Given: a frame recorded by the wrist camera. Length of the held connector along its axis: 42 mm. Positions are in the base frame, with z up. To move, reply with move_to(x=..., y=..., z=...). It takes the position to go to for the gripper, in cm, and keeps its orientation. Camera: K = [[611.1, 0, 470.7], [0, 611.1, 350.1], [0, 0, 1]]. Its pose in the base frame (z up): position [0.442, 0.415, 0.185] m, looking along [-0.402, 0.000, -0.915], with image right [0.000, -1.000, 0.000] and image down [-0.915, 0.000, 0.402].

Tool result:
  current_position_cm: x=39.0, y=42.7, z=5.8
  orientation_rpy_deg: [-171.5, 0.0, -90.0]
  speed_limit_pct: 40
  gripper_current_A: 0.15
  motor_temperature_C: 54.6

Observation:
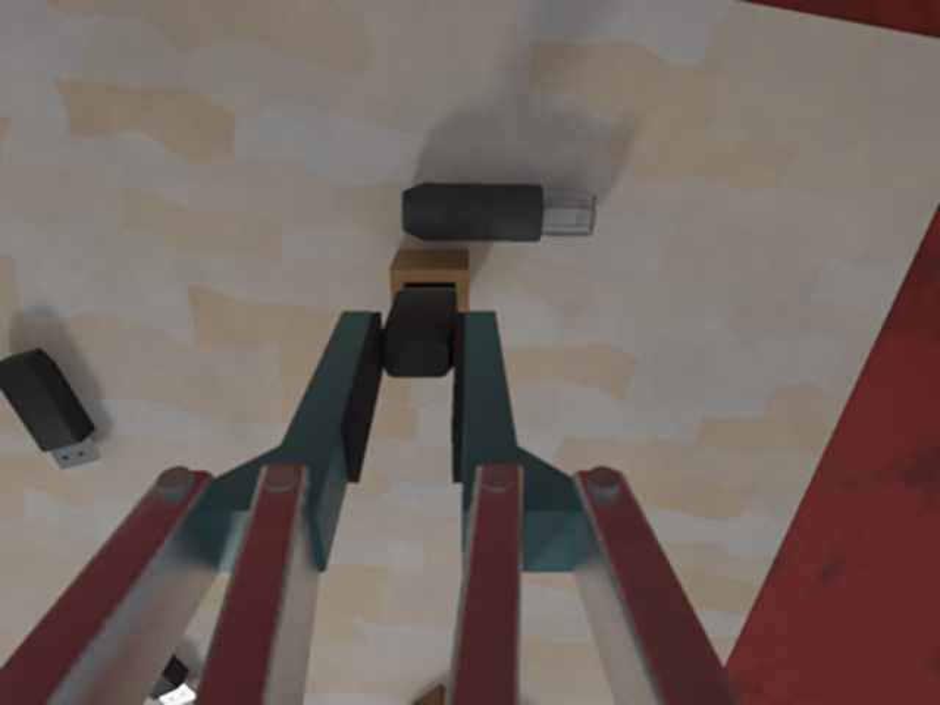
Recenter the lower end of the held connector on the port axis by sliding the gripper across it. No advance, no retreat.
move_to(x=39.0, y=42.7, z=5.8)
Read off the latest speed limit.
40%
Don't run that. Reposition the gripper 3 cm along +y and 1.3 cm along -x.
move_to(x=37.7, y=45.7, z=5.8)
